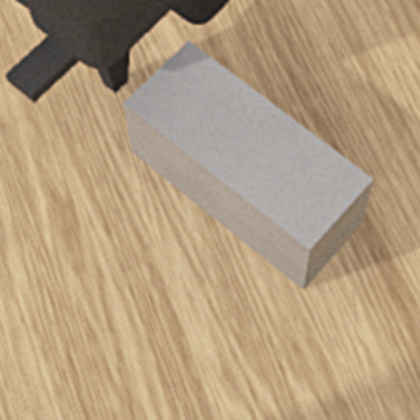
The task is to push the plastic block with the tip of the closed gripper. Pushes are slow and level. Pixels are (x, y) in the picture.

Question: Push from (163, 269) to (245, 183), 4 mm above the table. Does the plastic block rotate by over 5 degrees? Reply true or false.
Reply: false
